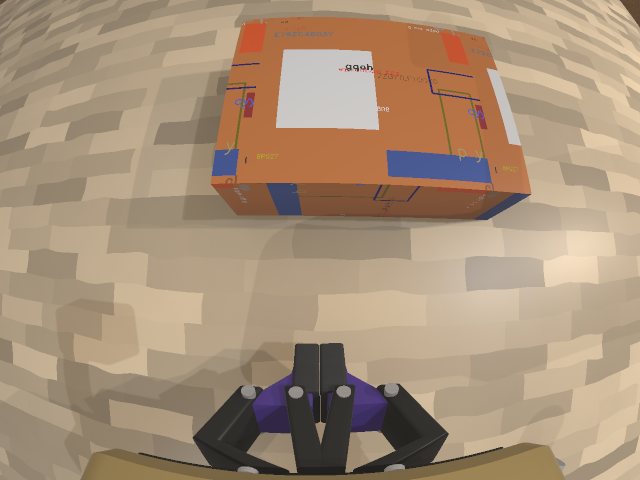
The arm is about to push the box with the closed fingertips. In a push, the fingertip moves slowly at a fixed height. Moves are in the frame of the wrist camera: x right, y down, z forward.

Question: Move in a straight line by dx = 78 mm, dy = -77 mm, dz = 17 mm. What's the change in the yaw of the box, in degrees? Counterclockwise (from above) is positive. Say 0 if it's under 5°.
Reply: 18
